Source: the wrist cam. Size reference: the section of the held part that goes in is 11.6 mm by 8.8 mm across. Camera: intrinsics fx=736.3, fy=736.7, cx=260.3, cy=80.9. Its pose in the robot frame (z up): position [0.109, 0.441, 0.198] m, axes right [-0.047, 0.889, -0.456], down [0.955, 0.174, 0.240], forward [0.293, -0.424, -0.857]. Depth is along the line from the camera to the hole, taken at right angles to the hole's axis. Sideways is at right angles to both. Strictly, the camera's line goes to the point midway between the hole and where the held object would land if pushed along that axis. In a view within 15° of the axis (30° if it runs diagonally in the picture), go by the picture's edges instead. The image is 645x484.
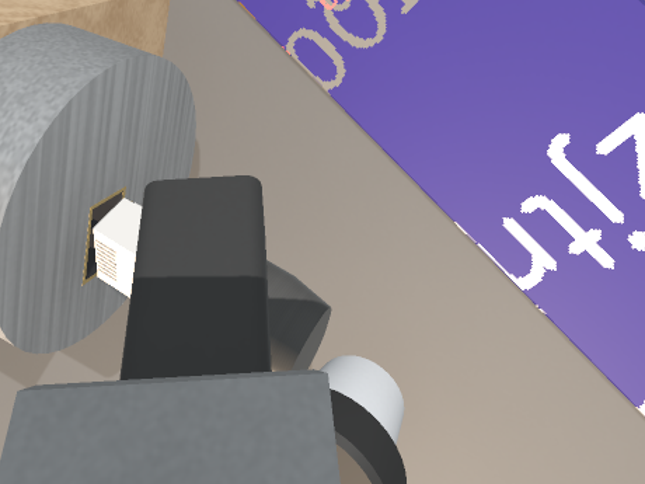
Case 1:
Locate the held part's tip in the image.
(109, 237)

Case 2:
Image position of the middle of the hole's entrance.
(104, 235)

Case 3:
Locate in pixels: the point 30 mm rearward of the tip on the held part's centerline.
(288, 347)

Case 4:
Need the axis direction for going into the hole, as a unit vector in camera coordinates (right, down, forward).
[-0.87, -0.30, 0.38]

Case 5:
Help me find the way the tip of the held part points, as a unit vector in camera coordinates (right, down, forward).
[-0.85, -0.41, 0.34]

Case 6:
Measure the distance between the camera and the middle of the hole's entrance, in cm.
11.1 cm

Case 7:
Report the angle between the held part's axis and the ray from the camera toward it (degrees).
66.0°

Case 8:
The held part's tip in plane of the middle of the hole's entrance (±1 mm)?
yes

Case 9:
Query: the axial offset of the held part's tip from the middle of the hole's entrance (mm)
1 mm

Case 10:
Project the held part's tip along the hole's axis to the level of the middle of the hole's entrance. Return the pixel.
(104, 234)

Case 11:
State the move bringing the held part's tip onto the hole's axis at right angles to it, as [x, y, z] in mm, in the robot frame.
[0.1, 0.0, 0.1]

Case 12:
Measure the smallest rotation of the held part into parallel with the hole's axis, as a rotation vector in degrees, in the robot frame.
[0, 0, 7]

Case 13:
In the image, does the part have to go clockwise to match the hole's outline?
Yes.

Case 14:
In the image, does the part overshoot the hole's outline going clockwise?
No.

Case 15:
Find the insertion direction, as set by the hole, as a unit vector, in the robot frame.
[-0.14, -0.99, 0.00]

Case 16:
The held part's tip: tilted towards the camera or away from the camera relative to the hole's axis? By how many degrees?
towards, 4.3°

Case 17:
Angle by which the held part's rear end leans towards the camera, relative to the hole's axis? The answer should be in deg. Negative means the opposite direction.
-4.3

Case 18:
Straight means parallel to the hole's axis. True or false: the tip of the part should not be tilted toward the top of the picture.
True
